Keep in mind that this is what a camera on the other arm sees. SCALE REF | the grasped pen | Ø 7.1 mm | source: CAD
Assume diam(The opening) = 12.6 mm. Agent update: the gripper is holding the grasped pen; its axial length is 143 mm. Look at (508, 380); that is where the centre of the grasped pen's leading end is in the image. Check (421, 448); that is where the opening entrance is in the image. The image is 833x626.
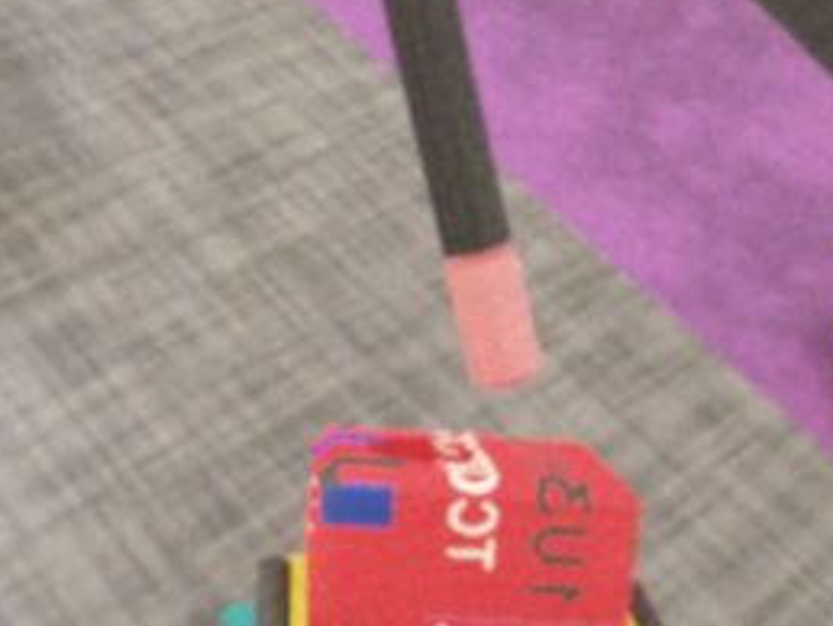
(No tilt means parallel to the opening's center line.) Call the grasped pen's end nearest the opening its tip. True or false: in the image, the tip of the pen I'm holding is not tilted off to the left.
True
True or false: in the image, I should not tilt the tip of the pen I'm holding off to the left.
False
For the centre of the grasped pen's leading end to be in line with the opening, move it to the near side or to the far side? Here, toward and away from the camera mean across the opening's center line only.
far side
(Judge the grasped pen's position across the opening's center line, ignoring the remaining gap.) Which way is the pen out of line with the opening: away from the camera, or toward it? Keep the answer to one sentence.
It is out of line toward the camera.
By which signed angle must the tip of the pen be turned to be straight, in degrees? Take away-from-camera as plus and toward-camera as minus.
-7°
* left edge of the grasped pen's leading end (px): (485, 385)
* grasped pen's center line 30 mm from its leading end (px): (441, 92)
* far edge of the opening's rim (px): (424, 437)
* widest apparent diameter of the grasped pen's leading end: 49 px
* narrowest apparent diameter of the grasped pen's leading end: 14 px
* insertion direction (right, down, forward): [-0.07, 0.98, 0.19]
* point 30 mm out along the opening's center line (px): (445, 183)
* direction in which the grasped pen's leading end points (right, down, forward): [0.26, 0.93, 0.27]
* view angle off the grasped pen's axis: 74 deg
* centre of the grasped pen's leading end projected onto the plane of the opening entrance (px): (498, 478)
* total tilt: 20 deg
